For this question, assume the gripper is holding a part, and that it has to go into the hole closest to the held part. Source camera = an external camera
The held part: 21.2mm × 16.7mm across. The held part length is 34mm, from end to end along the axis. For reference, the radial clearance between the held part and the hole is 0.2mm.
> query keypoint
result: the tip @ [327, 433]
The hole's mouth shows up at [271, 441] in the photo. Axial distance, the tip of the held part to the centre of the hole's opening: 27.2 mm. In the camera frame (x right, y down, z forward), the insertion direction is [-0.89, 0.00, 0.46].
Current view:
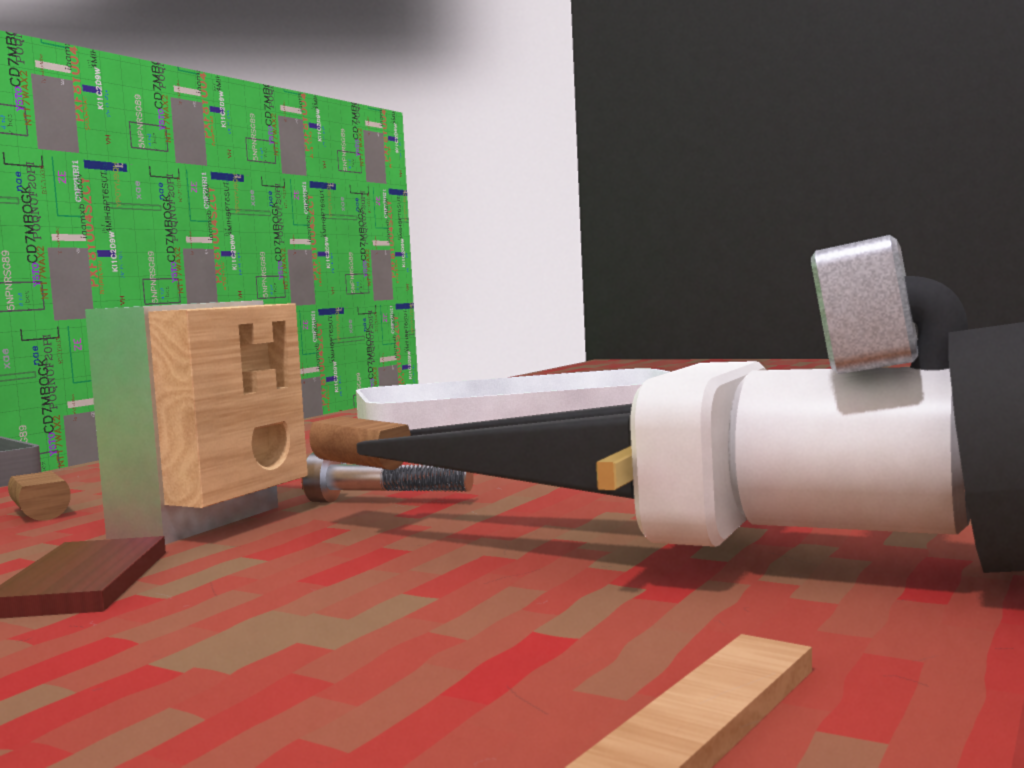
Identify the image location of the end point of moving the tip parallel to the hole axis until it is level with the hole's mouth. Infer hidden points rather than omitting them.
[275, 432]
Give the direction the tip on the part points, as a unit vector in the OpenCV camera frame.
[-0.86, -0.08, 0.50]
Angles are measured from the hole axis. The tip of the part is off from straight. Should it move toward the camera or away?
toward
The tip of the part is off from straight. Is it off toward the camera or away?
away
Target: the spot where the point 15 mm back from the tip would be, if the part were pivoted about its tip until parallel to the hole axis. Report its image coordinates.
[357, 434]
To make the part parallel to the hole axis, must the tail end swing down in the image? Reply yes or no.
No
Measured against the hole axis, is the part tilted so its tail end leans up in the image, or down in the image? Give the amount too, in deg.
5° down
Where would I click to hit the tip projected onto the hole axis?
[323, 443]
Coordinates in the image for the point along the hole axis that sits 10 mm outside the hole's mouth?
[290, 442]
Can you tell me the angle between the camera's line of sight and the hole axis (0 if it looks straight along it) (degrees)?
49
